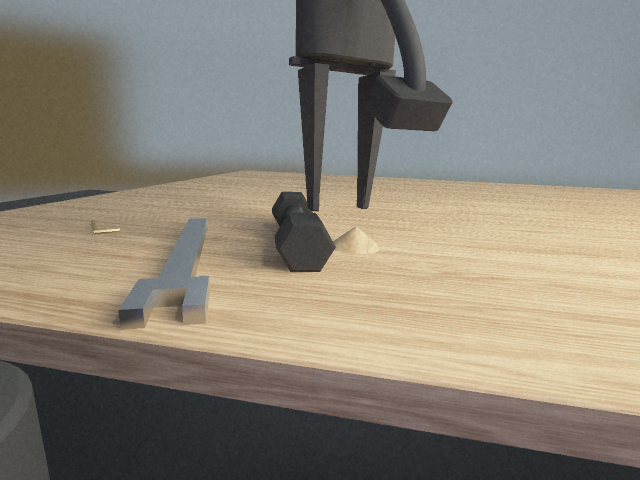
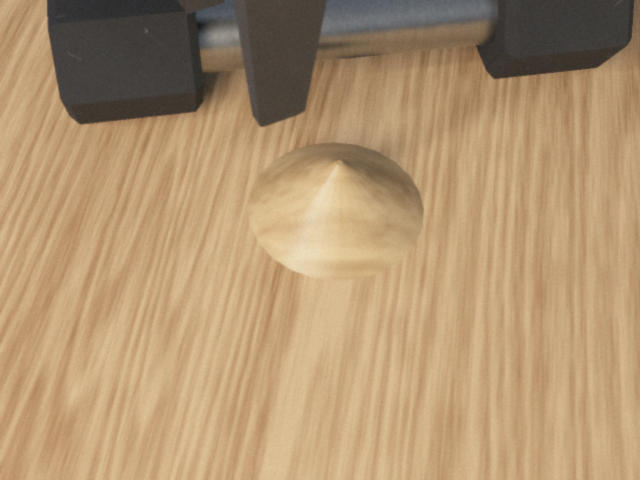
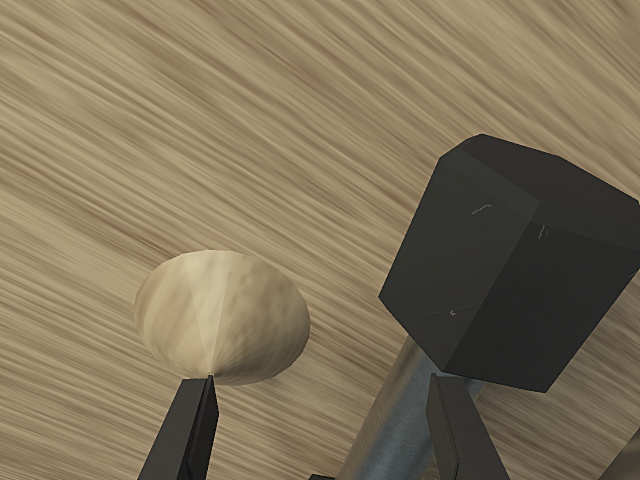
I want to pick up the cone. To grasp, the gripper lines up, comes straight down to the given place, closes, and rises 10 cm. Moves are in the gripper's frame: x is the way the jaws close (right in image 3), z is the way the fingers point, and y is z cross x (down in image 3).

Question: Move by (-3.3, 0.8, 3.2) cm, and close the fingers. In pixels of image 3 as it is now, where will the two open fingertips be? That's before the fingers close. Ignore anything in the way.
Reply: (124, 327) and (289, 325)

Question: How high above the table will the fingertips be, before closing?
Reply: 1.3 cm

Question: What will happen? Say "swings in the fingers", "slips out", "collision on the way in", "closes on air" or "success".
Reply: slips out

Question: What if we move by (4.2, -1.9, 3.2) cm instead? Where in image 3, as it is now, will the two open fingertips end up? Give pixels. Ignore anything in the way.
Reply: (394, 243) and (576, 241)

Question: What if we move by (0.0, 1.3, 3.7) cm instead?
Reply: (243, 327) and (400, 326)

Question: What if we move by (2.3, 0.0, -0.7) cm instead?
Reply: (317, 421) and (542, 419)

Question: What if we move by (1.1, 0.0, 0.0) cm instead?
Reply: (264, 394) and (476, 392)

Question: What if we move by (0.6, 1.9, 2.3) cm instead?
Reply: (261, 378) and (428, 376)

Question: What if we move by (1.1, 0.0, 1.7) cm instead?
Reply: (270, 342) and (458, 340)
